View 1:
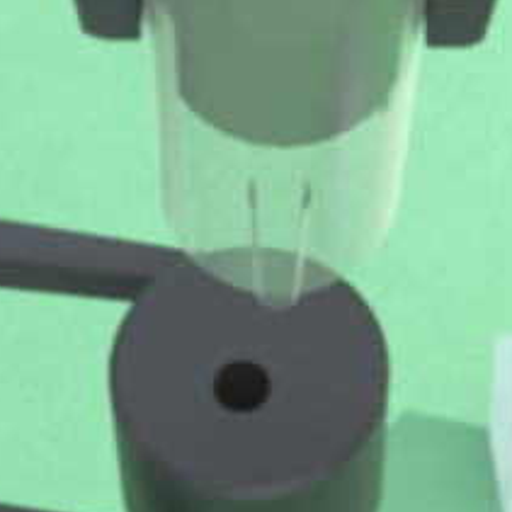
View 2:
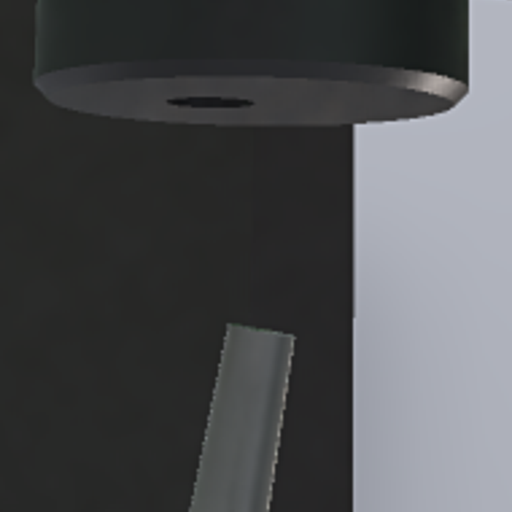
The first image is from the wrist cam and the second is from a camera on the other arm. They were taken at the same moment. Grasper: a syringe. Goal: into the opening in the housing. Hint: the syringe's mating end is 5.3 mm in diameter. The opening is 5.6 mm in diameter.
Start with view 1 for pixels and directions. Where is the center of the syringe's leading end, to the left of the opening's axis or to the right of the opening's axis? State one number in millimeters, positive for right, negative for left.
3.6
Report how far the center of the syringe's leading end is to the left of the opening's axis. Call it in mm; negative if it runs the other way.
-3.6
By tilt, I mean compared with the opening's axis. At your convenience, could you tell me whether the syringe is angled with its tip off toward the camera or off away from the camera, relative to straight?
Away
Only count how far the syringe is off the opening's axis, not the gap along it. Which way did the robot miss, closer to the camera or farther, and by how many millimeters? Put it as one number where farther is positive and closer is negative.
+2.4 mm
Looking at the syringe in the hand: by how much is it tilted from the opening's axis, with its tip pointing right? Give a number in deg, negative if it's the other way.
-1
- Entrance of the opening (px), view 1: (241, 386)
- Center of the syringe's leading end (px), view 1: (277, 287)
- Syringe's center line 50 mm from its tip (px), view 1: (283, 36)
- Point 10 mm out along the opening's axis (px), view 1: (239, 332)
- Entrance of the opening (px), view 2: (210, 102)
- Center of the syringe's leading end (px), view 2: (261, 330)
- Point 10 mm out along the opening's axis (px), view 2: (206, 265)
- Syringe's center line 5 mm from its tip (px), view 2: (247, 412)
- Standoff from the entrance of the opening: 13.8 mm
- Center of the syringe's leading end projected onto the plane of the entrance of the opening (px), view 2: (265, 108)
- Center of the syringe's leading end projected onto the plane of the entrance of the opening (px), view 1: (278, 362)
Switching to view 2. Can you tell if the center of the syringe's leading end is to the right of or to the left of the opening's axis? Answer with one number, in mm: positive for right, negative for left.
3.5
